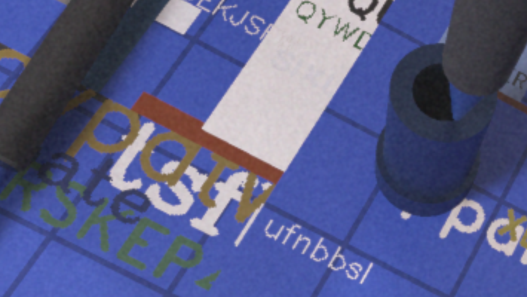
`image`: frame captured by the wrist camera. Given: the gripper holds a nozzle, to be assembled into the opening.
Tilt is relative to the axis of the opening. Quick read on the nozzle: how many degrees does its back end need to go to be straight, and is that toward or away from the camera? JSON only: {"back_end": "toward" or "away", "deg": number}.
{"back_end": "away", "deg": 10}

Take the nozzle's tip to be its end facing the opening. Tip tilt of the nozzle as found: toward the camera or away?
As found, the tip is tilted 10° away from the camera.

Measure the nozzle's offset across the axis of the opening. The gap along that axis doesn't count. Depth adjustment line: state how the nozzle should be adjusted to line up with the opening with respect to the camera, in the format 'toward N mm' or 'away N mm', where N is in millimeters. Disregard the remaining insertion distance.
away 6.2 mm

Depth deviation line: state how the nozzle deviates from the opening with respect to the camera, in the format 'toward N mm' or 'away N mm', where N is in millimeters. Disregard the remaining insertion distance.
toward 6.2 mm

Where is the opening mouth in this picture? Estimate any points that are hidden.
[444, 91]

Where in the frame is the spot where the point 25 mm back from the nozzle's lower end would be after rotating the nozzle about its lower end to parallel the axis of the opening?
[471, 67]

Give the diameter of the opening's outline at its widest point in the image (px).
64

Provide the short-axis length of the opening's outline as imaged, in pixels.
57

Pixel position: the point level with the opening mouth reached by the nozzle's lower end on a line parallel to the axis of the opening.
[456, 120]

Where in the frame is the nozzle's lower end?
[457, 116]

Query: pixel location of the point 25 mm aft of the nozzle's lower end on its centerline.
[468, 86]
